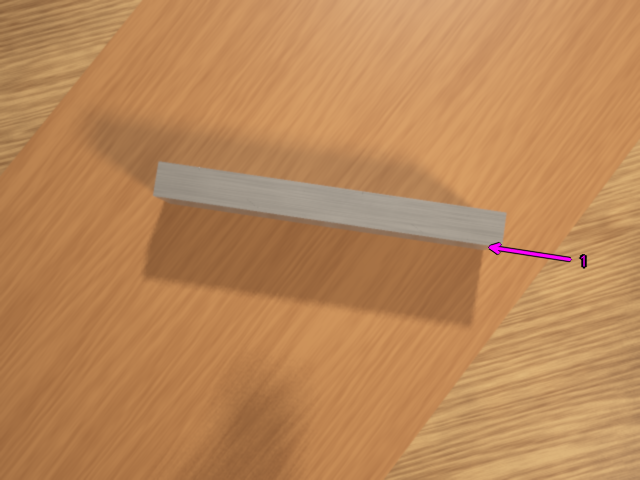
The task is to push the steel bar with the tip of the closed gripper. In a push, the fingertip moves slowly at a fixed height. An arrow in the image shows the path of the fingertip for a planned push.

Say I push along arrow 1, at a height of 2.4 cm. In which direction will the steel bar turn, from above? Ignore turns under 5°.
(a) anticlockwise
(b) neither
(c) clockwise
b
